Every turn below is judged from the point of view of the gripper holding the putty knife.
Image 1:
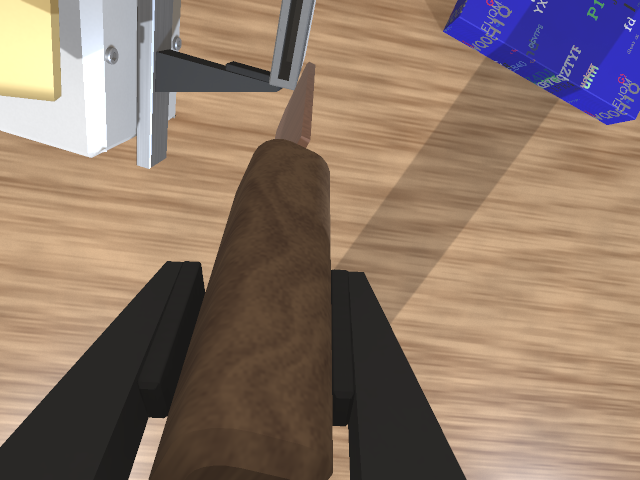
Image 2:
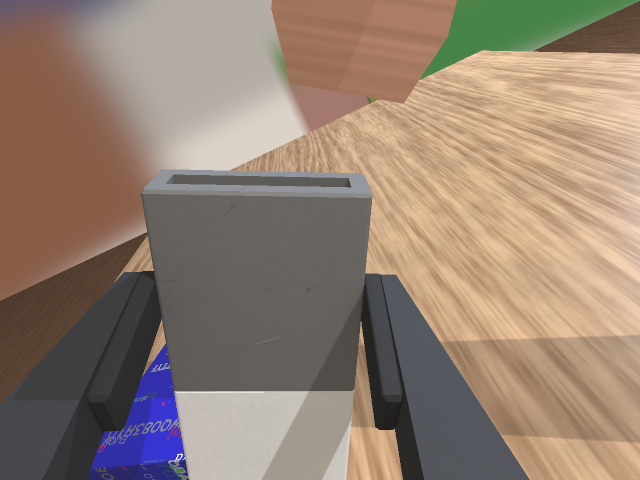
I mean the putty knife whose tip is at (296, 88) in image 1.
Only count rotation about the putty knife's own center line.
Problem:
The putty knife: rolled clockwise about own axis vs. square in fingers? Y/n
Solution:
Yes
